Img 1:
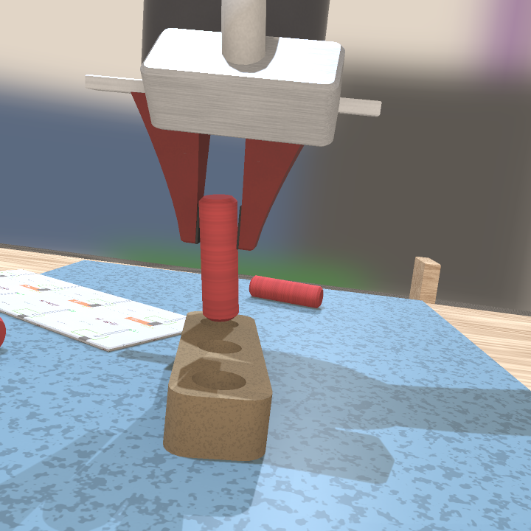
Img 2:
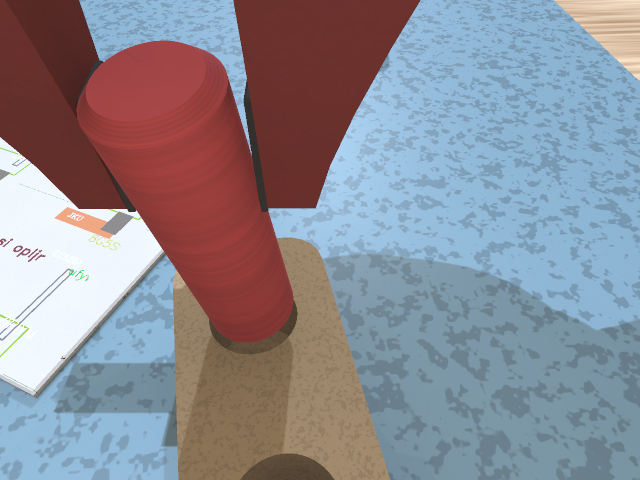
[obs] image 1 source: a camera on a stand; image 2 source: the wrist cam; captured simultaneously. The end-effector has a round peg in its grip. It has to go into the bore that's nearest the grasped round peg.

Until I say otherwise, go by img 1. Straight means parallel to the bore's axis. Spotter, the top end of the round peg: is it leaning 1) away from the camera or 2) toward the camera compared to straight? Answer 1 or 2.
2
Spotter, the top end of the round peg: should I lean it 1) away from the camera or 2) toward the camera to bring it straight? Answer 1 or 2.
1
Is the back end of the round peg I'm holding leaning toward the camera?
Yes.
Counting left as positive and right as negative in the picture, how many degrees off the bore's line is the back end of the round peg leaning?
6.8°
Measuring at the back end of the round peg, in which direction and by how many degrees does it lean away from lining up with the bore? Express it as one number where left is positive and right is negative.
+6.8°
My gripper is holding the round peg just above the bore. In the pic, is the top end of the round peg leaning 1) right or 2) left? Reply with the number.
2
